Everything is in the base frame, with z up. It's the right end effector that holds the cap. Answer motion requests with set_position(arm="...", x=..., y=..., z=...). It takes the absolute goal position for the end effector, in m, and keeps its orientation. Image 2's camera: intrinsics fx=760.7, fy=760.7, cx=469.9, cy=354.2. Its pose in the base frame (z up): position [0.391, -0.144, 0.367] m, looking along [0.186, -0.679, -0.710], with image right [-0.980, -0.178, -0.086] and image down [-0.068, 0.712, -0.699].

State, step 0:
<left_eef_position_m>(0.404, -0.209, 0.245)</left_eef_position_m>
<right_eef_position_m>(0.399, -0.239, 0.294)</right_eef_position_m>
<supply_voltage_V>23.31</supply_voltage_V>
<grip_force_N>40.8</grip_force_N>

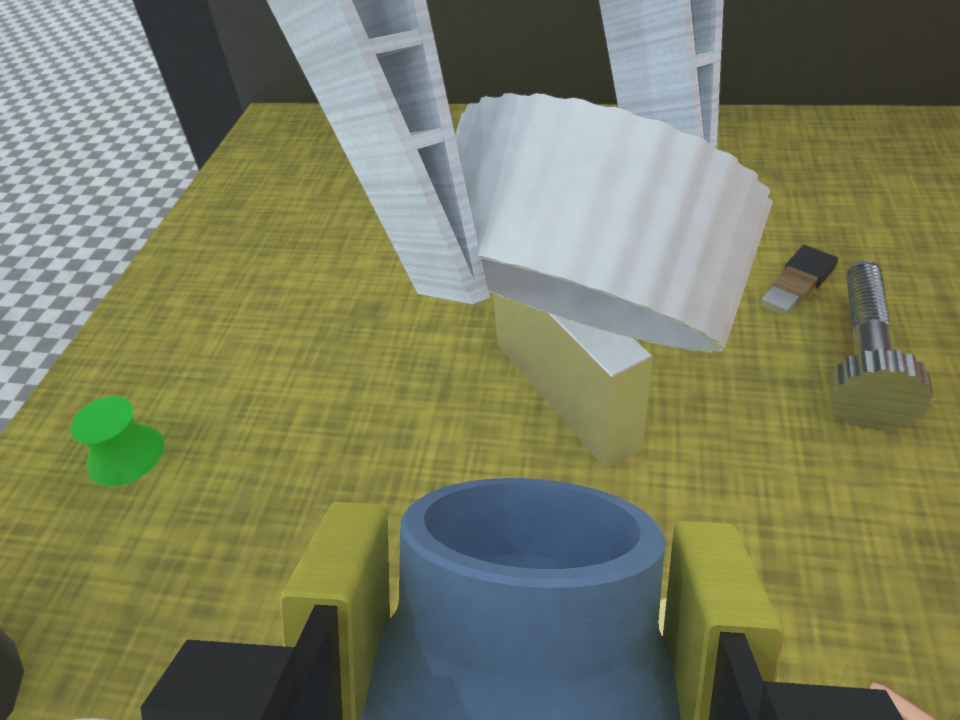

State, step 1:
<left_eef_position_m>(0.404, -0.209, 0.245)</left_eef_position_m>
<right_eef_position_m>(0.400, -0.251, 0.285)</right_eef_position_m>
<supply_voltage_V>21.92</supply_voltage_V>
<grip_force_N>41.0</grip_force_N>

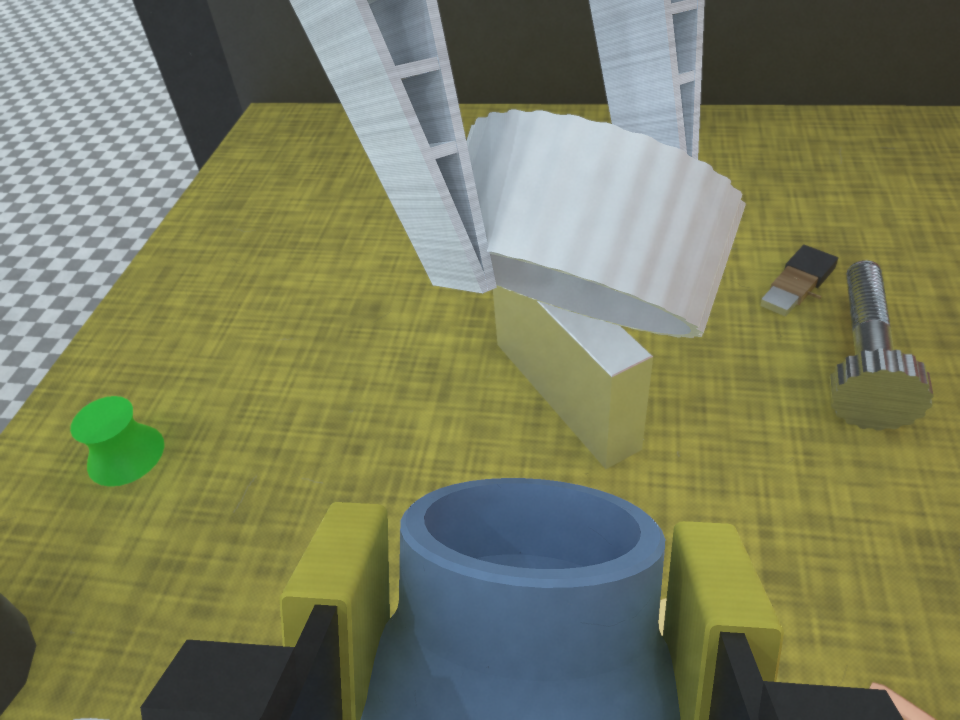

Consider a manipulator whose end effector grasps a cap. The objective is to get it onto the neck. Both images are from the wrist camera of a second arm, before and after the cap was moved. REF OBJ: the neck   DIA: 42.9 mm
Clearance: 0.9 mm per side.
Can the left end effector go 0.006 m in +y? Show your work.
Now at (0.404, -0.209, 0.245)
Move by (0.000, 0.006, 0.000)
x: 0.404 + 0.000 = 0.404
y: -0.209 + 0.006 = -0.203
z: 0.245 + 0.000 = 0.245
Answer: set_position(arm="left", x=0.404, y=-0.203, z=0.245)
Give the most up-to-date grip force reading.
41.0 N
